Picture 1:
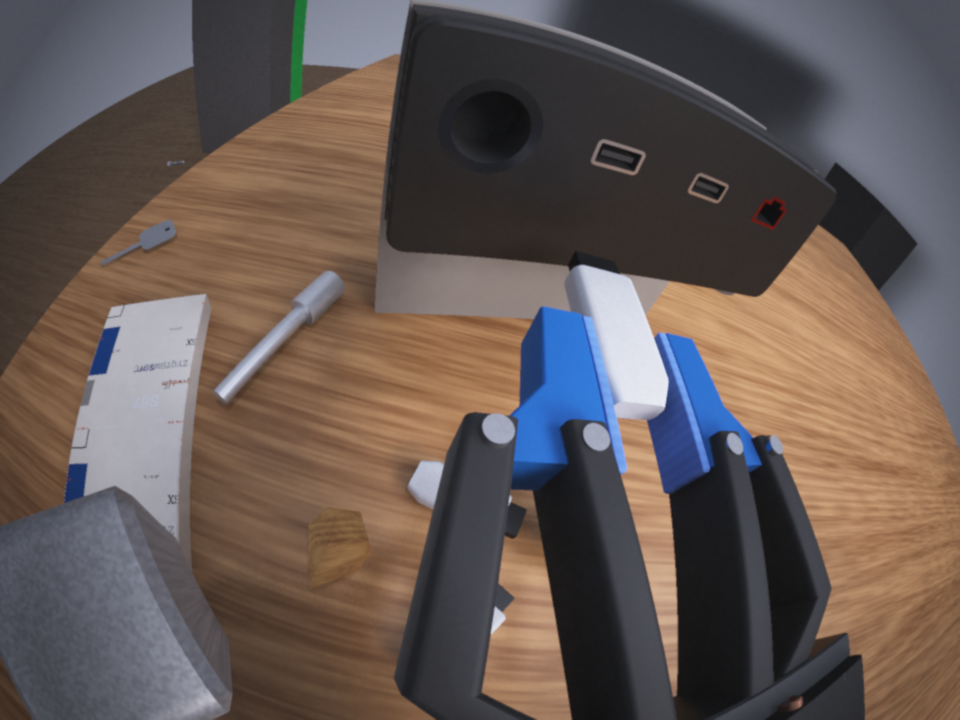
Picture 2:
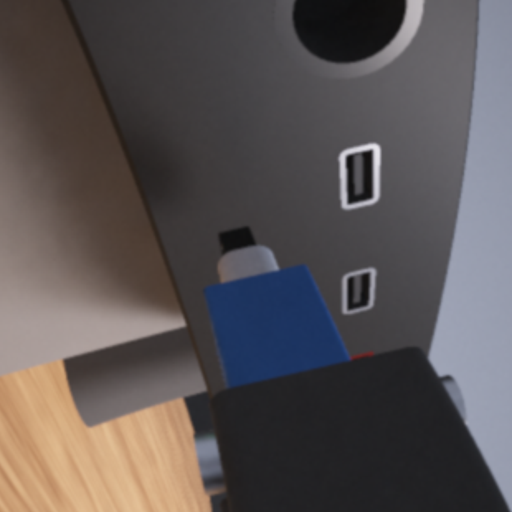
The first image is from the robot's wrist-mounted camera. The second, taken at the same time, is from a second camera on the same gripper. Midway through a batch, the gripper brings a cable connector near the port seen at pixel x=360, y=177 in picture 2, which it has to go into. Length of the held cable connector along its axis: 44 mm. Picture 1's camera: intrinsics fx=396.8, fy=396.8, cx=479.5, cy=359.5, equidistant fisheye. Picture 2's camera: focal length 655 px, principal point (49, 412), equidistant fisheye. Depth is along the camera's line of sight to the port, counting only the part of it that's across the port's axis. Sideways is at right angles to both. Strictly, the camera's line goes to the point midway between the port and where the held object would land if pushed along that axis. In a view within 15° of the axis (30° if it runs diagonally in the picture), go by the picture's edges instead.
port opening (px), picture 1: (618, 157)
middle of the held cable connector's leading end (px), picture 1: (591, 263)
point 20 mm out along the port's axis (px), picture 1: (655, 199)
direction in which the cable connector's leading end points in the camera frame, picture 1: [-0.02, -0.80, 0.61]
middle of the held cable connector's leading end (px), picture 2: (238, 257)
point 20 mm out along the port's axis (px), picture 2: (404, 262)
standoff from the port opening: 12 mm
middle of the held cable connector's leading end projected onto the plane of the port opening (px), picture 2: (220, 204)
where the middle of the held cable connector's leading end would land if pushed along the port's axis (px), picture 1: (576, 234)
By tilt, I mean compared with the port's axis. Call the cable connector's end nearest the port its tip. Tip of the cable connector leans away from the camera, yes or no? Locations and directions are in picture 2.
Yes
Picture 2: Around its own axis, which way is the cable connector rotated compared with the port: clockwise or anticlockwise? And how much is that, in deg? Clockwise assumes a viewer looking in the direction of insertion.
clockwise, 2°
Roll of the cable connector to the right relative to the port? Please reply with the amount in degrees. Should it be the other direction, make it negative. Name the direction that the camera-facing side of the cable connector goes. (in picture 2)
+2
